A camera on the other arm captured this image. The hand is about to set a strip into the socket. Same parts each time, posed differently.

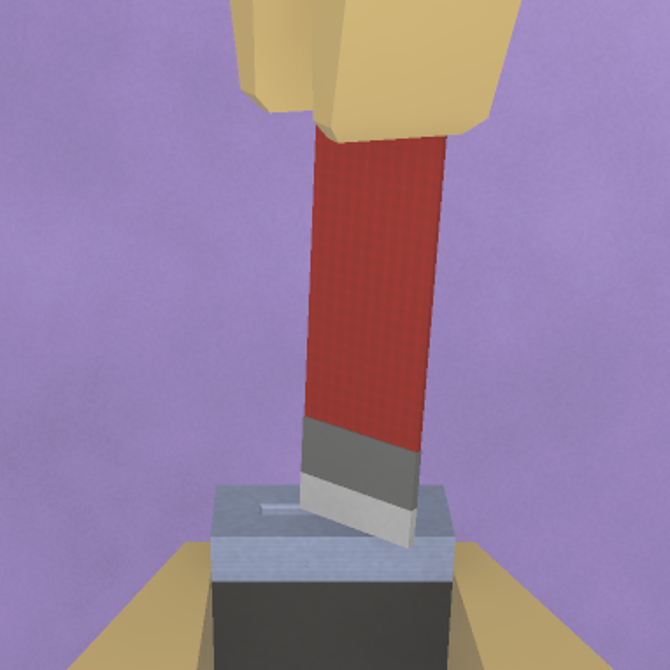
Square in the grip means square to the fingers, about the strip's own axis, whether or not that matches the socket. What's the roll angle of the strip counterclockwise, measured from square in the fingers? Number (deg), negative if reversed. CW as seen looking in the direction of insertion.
26.7
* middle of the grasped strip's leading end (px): (355, 526)
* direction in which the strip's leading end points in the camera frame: [-0.03, 0.89, 0.46]

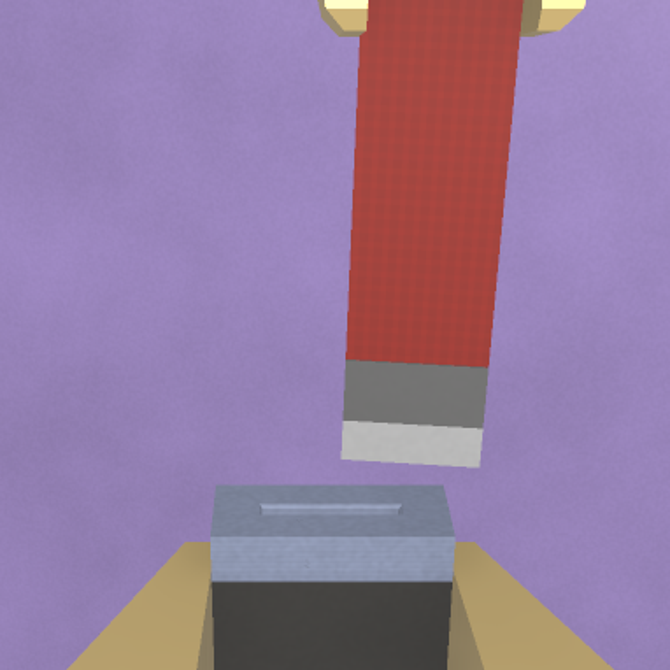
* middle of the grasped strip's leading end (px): (410, 461)
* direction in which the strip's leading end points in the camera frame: [-0.02, 0.89, 0.46]

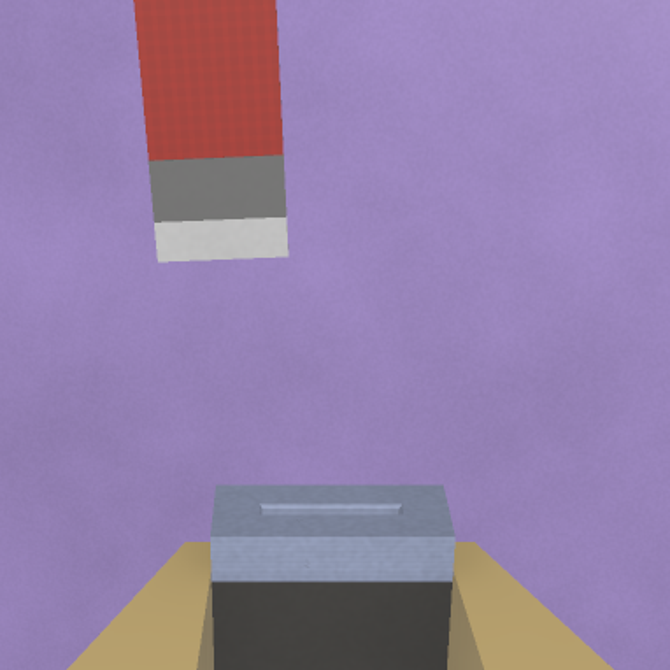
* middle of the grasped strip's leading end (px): (223, 258)
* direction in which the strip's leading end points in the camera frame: [0.05, 0.89, 0.46]
